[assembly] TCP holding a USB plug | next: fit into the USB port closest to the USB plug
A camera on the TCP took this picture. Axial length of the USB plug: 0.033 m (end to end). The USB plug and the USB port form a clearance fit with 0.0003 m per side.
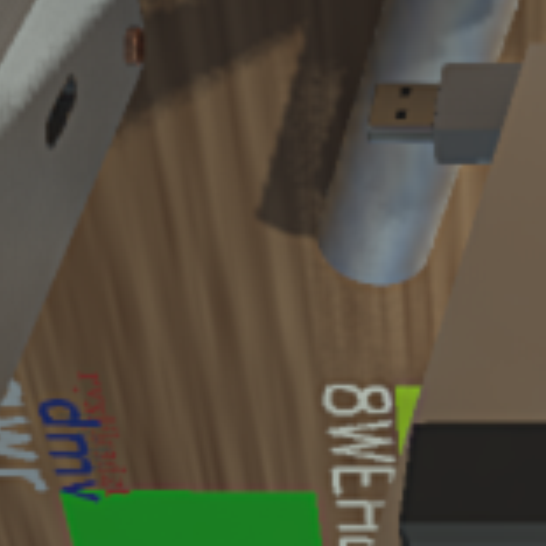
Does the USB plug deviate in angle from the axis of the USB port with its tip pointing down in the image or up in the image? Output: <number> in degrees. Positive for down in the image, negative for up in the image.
0
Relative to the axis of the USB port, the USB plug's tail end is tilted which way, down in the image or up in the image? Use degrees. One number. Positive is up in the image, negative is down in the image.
0
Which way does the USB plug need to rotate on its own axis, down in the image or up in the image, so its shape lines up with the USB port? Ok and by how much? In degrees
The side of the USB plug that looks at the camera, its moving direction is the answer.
0 degrees
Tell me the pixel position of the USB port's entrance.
(61, 111)
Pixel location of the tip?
(372, 112)
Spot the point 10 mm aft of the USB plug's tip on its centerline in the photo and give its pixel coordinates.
(467, 112)
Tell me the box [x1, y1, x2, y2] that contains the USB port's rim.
[46, 78, 74, 145]
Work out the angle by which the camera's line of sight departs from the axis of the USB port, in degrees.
70 degrees
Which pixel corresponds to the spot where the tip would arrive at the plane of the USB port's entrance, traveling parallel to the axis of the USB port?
(64, 111)
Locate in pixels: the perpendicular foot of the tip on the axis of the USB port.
(370, 112)
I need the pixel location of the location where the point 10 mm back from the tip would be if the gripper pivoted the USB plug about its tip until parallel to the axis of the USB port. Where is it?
(467, 113)
